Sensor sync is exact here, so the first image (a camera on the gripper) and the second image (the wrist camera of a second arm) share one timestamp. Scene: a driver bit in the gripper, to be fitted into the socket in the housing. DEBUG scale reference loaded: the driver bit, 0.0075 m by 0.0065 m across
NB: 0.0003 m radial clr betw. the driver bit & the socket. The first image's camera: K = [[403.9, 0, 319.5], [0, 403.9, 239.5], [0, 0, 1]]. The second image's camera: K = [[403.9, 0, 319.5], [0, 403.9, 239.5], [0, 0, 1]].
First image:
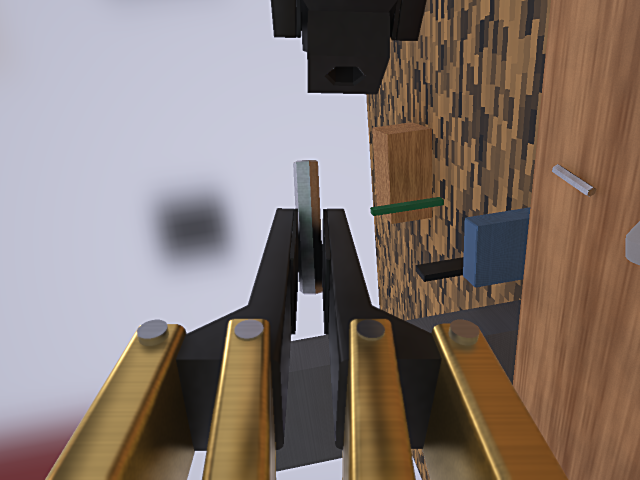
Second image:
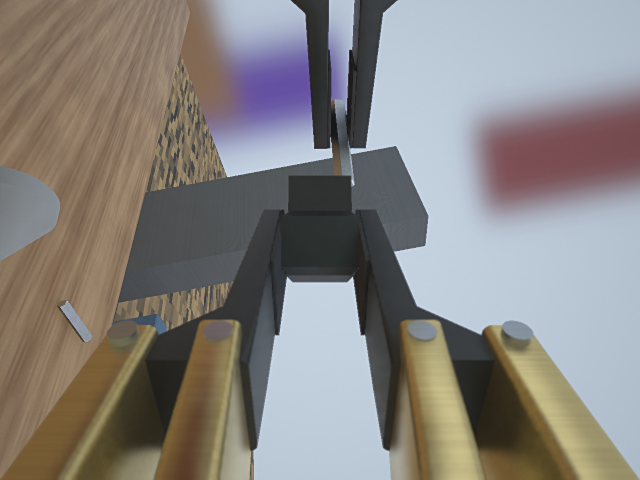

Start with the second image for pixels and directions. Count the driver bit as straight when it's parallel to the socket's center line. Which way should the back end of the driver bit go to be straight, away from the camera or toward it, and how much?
Toward the camera, 13 degrees.
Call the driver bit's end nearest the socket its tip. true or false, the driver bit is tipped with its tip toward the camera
true
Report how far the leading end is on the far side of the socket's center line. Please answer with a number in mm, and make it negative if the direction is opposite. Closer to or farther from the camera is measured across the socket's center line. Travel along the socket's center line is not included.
28
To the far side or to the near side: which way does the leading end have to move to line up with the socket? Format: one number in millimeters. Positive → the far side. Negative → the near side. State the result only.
-28
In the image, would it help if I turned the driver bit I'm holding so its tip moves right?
No
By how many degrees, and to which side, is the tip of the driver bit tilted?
4° to the right
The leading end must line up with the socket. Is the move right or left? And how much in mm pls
left, 8 mm
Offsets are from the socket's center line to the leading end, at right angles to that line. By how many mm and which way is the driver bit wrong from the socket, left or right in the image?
8 mm right
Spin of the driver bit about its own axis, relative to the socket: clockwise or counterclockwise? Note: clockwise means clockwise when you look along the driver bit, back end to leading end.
counterclockwise
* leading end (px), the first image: [305, 161]
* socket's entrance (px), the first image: [345, 76]
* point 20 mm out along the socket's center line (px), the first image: [345, 162]
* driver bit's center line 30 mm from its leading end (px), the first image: [310, 263]
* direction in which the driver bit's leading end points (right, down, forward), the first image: [-0.05, -0.99, -0.09]
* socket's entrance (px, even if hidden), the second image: [320, 185]
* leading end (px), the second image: [345, 184]
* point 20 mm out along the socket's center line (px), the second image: [320, 123]
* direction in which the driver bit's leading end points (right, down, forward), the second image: [0.06, 0.90, -0.43]
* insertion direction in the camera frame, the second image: [0.00, 0.98, -0.22]
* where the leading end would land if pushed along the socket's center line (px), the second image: [345, 212]
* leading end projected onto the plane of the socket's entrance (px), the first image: [305, 126]
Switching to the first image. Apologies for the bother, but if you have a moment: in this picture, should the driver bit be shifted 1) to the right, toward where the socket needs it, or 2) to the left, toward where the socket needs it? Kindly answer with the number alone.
1
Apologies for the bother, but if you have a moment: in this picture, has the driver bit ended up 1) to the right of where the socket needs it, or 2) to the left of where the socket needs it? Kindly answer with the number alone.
2
